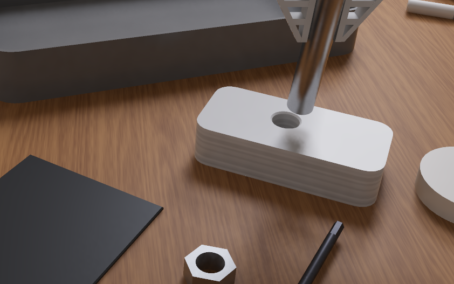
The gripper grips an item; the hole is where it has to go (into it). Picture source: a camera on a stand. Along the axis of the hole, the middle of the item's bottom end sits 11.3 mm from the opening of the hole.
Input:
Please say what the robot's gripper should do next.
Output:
Tilt the item's rear end 4° left and 10° away from the camera, pivoting on its tip. Shift the item 6 mm left and 3 mm away from the camera. Then guide it straight in.
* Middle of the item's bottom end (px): (300, 105)
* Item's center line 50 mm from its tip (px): (321, 26)
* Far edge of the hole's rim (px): (287, 112)
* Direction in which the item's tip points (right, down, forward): [-0.10, 0.72, 0.69]
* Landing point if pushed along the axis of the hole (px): (296, 124)
